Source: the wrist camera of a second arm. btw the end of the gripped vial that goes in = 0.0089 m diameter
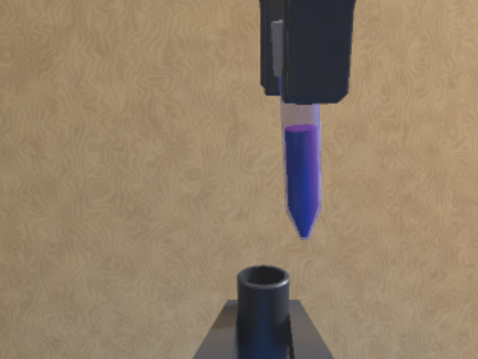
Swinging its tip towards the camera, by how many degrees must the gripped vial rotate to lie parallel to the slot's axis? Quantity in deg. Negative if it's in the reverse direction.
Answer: 1.6

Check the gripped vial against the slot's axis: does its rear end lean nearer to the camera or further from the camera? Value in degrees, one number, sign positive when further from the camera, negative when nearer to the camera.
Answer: -1.6

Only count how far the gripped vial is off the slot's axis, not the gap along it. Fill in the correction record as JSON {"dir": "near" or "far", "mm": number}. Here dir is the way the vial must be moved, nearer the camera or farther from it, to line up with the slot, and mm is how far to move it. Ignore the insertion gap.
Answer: {"dir": "near", "mm": 5.1}

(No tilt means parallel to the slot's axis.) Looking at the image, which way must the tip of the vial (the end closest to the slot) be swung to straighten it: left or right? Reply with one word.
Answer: left

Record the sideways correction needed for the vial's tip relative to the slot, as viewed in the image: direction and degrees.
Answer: Left, 3.7°

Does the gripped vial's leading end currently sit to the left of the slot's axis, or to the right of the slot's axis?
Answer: Right

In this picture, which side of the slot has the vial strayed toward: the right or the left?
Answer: It has strayed toward the right.

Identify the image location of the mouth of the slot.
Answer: (263, 275)

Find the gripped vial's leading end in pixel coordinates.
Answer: (304, 238)

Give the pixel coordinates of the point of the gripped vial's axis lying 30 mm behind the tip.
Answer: (300, 119)

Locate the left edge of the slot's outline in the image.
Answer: (241, 275)

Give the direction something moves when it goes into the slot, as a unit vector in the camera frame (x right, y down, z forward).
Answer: [0.00, 0.90, 0.44]

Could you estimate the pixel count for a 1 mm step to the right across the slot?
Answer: 3.9

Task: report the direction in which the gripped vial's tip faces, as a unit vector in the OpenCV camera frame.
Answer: [0.06, 0.88, 0.46]

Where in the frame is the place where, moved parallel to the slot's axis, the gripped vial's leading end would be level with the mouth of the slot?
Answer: (303, 267)

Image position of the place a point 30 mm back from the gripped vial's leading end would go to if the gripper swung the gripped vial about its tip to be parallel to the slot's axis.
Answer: (308, 118)
